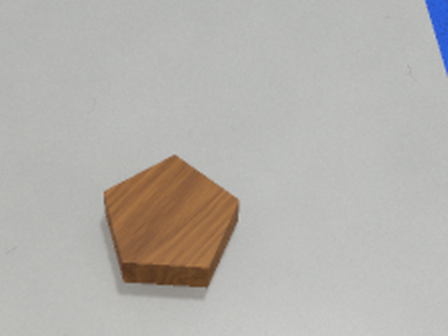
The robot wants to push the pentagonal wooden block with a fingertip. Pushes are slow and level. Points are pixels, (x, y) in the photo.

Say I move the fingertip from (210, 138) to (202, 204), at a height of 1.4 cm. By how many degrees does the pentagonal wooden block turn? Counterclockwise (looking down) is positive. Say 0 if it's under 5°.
-15
